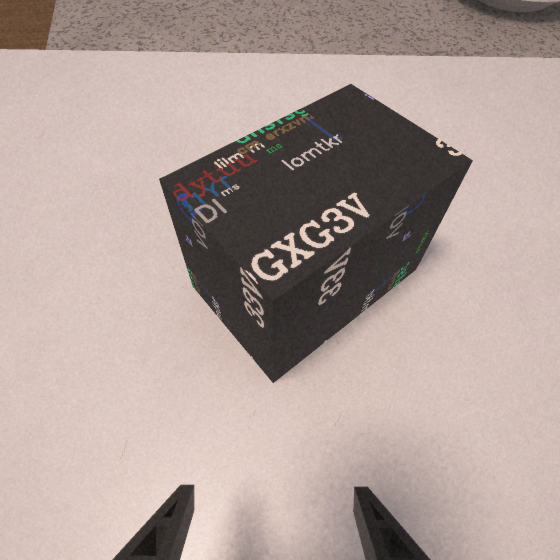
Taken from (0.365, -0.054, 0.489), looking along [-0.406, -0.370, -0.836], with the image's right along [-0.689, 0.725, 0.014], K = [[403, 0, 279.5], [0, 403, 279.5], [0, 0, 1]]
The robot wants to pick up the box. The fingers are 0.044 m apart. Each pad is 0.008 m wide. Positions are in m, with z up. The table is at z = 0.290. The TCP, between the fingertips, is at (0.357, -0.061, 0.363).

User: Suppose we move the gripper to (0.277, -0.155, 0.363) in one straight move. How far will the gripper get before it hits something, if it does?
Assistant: About 0.068 m

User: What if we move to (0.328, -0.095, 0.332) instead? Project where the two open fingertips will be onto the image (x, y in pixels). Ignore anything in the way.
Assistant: (208, 379) and (317, 381)

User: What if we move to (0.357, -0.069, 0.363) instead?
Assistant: (174, 473) and (329, 475)
